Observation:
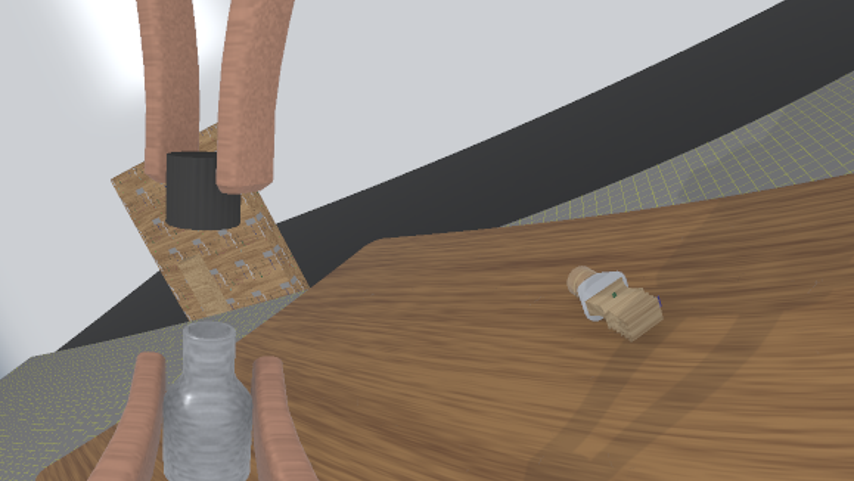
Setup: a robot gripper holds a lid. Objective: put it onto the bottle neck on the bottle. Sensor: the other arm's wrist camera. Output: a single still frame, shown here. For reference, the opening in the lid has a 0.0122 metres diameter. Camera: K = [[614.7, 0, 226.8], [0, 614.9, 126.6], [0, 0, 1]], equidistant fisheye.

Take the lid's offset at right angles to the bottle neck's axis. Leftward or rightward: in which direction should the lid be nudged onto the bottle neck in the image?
Rightward
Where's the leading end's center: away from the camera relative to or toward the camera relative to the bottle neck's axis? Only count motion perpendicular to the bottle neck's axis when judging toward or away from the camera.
away
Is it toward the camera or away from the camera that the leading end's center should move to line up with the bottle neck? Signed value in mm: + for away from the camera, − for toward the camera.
-15
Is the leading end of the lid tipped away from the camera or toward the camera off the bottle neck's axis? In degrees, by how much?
0°
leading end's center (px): (202, 222)
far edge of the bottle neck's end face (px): (209, 320)
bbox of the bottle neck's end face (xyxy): [183, 320, 235, 339]
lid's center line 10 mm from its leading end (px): (203, 180)
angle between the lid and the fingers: 0°
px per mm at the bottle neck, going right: 4.6
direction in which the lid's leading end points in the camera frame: [-0.03, 1.00, 0.04]
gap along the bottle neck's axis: 21 mm
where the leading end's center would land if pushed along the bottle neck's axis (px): (201, 307)
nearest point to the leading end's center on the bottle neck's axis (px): (211, 236)
